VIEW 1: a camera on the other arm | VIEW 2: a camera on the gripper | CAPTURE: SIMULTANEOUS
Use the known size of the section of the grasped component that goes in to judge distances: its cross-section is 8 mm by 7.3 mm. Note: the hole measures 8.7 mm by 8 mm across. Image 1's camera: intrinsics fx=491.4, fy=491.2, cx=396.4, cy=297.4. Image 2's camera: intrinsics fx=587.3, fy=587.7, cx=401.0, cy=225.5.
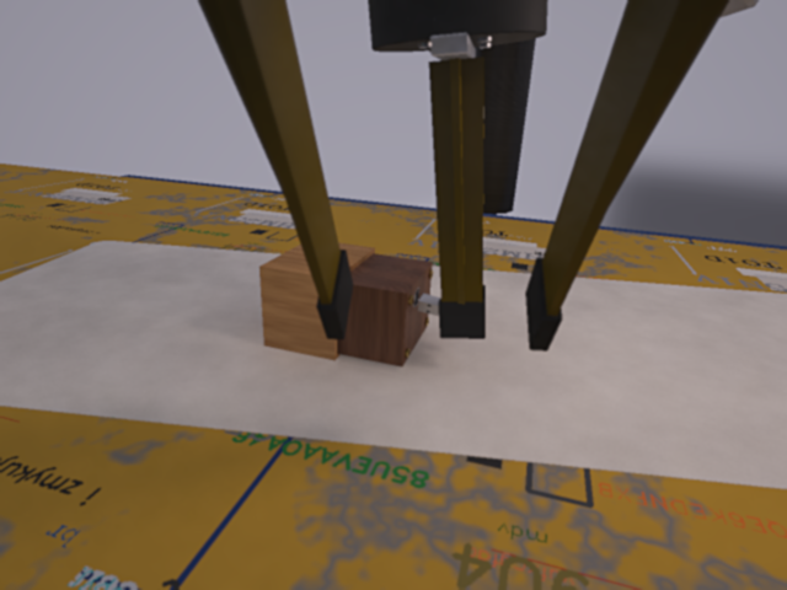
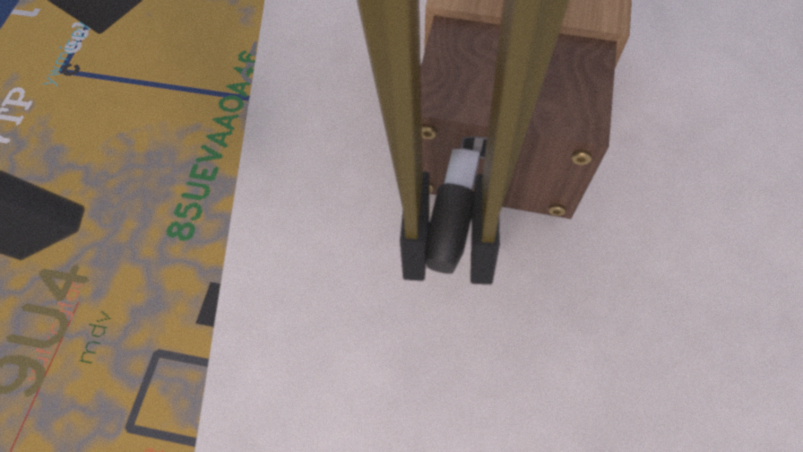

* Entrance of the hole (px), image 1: (416, 298)
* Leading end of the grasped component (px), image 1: (420, 302)
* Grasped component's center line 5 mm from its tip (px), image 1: (429, 305)
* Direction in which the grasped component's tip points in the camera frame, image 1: [-0.93, -0.26, 0.25]
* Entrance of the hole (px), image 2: (477, 147)
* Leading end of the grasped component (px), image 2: (465, 155)
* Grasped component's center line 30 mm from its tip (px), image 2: (442, 257)
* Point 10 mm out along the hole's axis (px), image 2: (471, 177)
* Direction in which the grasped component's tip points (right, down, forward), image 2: [0.24, -0.91, 0.34]
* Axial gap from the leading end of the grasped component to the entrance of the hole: 2.7 mm
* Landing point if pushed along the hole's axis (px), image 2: (467, 147)
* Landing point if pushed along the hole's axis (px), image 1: (414, 301)
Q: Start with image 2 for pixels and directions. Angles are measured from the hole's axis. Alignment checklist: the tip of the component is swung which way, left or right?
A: right
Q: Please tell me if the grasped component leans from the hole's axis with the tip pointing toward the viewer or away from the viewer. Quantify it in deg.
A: Toward, 6°
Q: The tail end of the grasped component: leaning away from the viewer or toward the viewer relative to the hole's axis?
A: Away
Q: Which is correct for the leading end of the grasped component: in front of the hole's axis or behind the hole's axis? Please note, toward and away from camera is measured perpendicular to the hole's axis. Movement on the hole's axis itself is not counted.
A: Behind
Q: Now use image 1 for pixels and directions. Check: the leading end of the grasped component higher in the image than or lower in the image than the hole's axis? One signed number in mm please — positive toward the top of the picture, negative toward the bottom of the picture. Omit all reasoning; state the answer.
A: -2.1
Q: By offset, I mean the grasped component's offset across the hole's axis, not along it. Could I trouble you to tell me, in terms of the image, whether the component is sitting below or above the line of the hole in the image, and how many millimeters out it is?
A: Below, 2.1 mm
